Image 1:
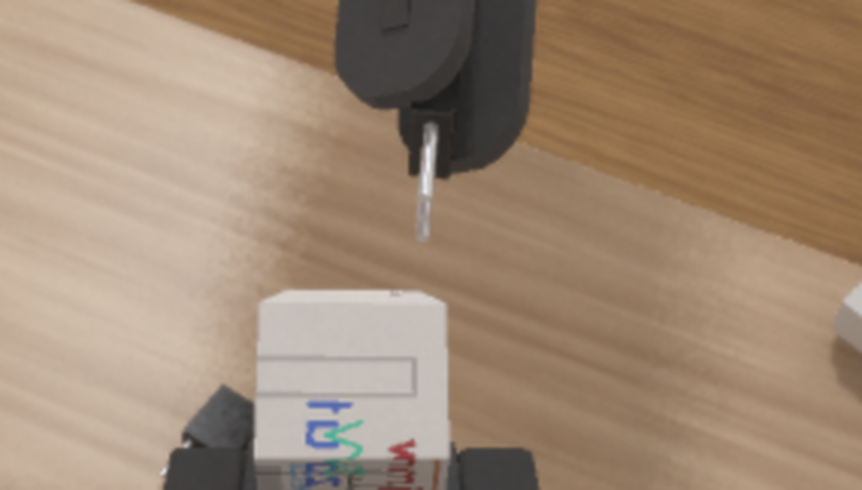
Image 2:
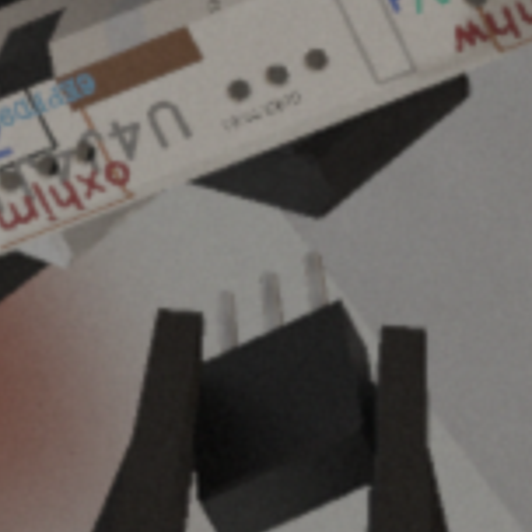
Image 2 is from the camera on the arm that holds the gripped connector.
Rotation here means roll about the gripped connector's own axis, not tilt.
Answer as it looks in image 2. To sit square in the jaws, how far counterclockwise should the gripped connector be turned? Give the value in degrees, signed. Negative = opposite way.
-28
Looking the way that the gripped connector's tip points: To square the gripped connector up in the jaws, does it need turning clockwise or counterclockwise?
clockwise
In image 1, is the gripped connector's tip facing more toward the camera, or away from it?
toward
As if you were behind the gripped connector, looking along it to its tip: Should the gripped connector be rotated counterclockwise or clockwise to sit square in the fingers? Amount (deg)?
clockwise, 28°
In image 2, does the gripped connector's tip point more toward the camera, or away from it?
away
